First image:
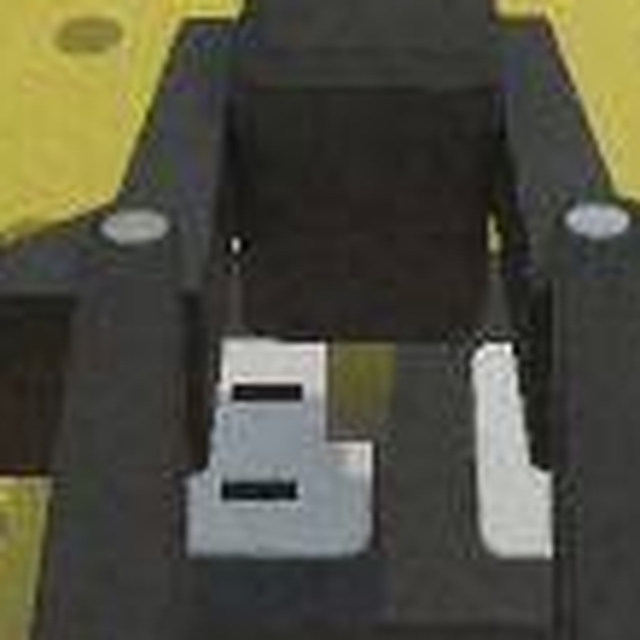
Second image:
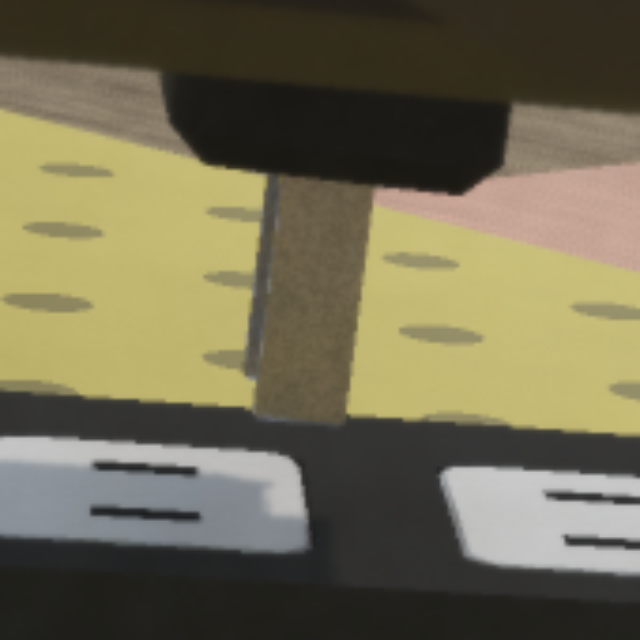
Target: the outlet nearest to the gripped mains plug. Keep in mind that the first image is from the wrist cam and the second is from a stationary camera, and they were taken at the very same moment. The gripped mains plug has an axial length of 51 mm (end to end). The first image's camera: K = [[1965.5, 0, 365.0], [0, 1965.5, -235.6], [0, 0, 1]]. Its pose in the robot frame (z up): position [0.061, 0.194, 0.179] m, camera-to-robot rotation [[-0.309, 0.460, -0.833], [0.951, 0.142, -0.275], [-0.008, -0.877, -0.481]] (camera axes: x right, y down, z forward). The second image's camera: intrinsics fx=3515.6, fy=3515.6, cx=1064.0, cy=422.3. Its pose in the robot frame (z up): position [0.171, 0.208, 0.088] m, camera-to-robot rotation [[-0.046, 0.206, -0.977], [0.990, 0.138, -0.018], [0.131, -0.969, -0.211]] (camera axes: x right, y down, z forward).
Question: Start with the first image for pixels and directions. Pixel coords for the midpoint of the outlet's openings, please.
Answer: (262, 439)

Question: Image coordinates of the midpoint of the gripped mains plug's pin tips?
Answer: (356, 388)

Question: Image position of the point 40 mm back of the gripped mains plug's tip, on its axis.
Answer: (366, 66)

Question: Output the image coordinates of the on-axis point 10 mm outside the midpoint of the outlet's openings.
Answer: (259, 368)

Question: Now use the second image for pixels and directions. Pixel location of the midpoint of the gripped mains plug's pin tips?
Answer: (292, 401)

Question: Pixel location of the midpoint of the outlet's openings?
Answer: (145, 490)

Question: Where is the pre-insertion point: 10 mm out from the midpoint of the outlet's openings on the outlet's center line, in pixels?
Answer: (156, 354)

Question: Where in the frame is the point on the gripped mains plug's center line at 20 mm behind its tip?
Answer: (325, 127)

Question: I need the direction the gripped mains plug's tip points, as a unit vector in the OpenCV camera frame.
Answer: [-0.16, 0.97, 0.19]

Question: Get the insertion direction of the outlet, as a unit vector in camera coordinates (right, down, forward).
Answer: [-0.13, 0.97, 0.21]

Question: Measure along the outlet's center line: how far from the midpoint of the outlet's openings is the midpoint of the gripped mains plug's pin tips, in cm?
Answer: 0.73 cm

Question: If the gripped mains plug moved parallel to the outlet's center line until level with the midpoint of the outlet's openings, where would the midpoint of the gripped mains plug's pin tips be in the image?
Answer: (283, 499)

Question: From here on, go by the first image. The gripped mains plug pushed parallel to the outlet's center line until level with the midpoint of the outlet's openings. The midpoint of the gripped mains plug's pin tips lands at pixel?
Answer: (357, 440)

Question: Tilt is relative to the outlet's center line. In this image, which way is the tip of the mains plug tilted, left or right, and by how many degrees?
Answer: Left, 2.0 degrees

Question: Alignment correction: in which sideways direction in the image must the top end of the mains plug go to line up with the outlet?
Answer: Left

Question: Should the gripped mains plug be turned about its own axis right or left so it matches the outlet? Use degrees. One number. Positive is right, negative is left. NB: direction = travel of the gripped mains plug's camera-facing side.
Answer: -1.4

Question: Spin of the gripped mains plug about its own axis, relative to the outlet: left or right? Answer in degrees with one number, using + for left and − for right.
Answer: -1.4

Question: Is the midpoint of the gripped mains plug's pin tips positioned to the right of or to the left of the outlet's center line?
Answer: Right

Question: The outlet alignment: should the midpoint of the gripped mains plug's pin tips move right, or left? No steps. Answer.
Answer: Left
